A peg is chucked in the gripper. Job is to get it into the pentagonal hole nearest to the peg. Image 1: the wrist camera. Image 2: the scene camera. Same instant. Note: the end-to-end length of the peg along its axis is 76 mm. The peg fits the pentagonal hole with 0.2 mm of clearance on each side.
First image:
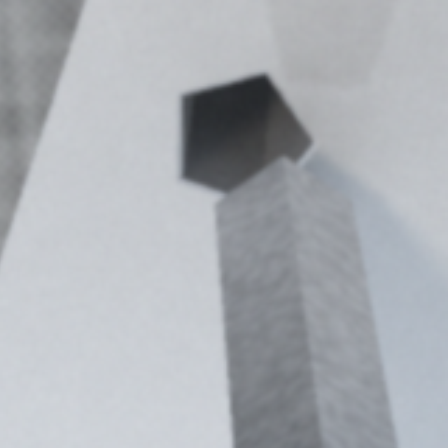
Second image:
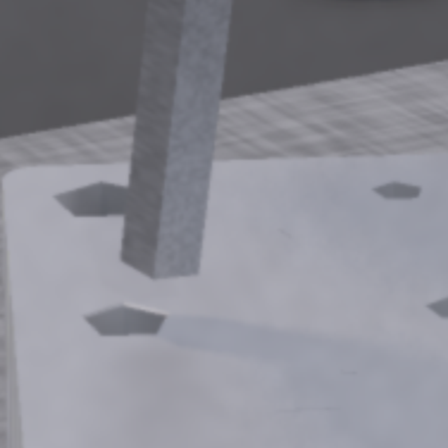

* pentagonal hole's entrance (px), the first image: [241, 141]
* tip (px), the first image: [283, 222]
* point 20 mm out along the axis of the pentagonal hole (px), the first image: [230, 252]
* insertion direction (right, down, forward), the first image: [-0.02, -0.45, 0.89]
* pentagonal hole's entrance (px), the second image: [126, 319]
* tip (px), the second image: [161, 262]
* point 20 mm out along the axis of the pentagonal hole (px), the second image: [125, 141]
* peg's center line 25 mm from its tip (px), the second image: [187, 39]
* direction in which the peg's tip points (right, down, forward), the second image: [-0.11, 0.94, 0.33]
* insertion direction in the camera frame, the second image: [0.00, 0.96, 0.27]
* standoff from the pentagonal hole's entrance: 7 mm
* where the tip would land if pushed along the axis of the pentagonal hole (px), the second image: [161, 325]
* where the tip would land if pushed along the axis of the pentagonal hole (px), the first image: [284, 184]

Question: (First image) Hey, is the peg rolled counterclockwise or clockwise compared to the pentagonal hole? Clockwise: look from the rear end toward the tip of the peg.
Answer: counterclockwise

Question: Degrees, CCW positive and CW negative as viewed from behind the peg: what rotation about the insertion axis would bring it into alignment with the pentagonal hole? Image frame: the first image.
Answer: -20°

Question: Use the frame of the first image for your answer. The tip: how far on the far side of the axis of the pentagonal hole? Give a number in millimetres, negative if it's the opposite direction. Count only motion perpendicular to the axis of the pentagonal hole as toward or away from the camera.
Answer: 3

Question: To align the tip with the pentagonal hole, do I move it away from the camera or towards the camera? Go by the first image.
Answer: towards

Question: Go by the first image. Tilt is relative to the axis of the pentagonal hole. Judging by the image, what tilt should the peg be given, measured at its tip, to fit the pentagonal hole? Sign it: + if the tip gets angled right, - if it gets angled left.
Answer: 4°

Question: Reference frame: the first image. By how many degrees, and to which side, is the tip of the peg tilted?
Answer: 4° to the left

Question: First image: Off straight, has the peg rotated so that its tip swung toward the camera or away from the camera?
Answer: Toward the camera

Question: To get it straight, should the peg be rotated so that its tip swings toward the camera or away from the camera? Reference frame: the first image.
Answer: Away from the camera

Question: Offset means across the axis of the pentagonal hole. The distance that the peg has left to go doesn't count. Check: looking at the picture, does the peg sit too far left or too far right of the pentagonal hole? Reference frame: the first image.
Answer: Too far right

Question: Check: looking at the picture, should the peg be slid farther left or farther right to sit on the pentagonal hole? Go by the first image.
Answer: Farther left
